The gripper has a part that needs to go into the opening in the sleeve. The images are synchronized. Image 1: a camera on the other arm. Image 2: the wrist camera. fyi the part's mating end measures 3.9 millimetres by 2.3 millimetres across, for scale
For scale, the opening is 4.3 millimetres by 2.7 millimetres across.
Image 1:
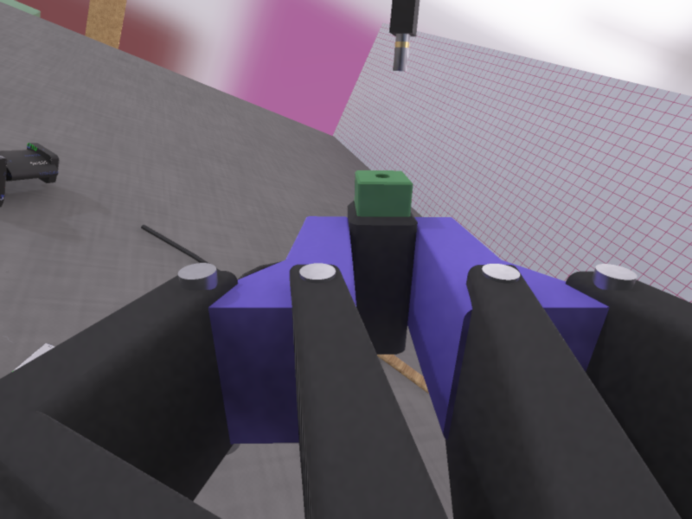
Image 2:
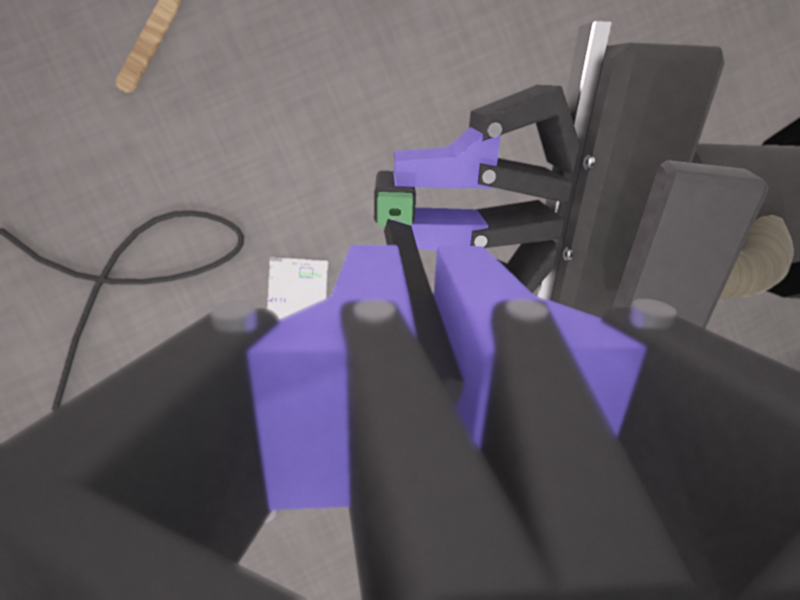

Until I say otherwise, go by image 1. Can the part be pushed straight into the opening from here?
No. Swing the part's rear end 3 degrees further from the camera, pivoting on its tip. Roll it 16 degrees anticlockwise, as seen from its rear end. Move the part 2.0 mm to the left. Then push it straight in.

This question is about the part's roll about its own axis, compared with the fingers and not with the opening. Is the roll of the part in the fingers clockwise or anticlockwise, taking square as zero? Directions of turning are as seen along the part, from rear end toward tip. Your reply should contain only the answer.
clockwise
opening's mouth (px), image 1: (382, 175)
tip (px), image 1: (399, 71)
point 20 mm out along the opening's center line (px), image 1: (388, 62)
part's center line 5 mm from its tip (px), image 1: (402, 38)
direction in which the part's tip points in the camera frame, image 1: [-0.04, 0.89, 0.45]
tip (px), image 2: (396, 222)
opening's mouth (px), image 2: (395, 212)
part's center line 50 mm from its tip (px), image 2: (413, 293)
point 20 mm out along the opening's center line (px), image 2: (395, 230)
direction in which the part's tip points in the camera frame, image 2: [-0.07, -0.43, 0.90]
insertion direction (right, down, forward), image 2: [-0.02, -0.45, 0.89]
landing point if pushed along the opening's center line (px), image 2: (395, 206)
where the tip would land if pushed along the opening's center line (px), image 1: (392, 175)

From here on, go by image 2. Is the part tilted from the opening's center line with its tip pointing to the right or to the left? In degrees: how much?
left, 3 degrees

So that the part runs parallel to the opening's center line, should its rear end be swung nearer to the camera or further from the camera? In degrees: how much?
further, 1 degree
